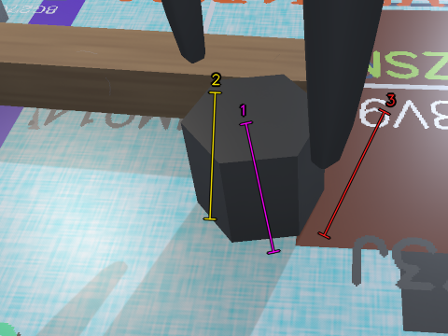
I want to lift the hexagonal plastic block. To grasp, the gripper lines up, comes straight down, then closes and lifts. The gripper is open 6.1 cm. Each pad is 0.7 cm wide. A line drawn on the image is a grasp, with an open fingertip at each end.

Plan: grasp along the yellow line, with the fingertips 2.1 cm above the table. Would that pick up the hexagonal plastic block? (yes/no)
no
